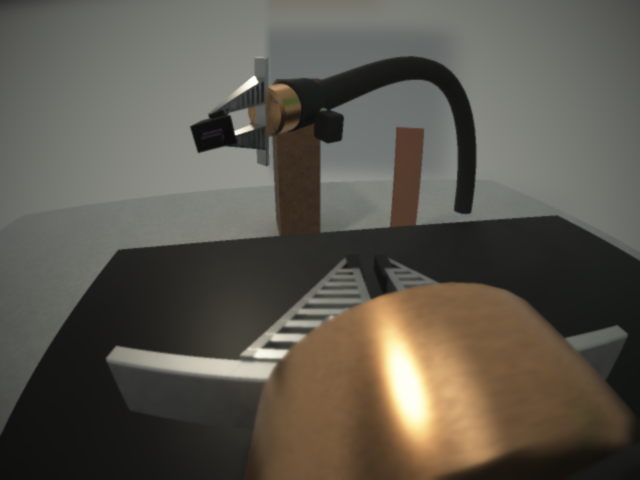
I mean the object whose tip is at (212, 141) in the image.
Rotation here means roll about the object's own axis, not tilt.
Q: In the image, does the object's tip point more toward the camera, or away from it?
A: Toward
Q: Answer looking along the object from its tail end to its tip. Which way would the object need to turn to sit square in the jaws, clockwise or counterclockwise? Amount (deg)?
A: Counterclockwise, 9 degrees
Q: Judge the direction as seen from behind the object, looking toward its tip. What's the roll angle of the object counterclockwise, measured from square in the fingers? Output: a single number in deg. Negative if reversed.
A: -9
